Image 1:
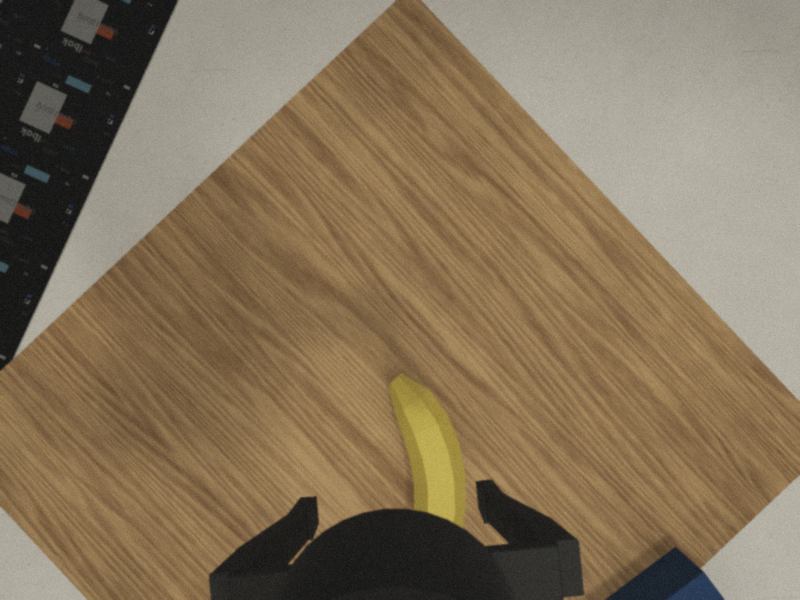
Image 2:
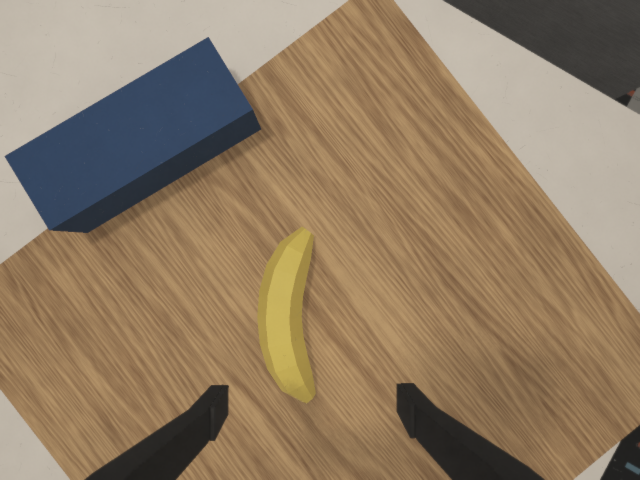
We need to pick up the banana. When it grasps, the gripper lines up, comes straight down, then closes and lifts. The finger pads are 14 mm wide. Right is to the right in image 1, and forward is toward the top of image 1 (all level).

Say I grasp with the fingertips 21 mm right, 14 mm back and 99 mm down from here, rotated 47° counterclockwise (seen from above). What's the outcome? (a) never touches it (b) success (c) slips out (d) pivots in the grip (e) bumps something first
c
